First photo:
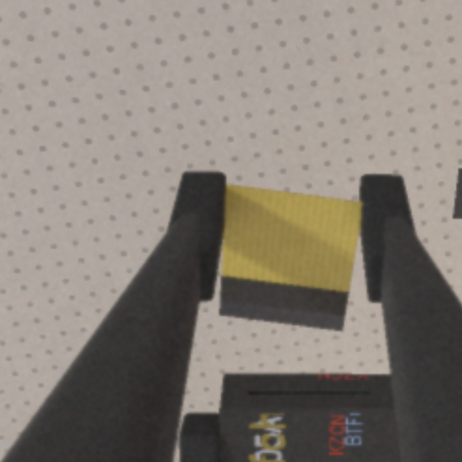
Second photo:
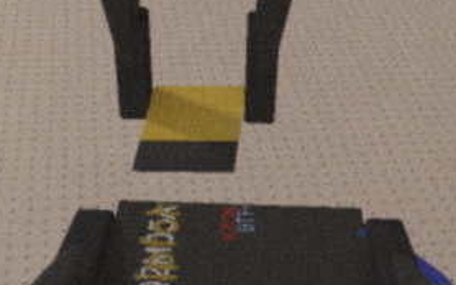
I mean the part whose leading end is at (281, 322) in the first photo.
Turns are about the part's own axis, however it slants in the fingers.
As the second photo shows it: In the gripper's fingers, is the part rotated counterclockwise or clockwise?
Counterclockwise
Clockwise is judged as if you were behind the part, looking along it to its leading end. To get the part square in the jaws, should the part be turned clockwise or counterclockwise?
Counterclockwise
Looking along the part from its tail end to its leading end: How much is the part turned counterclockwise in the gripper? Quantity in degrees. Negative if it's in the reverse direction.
-5.6
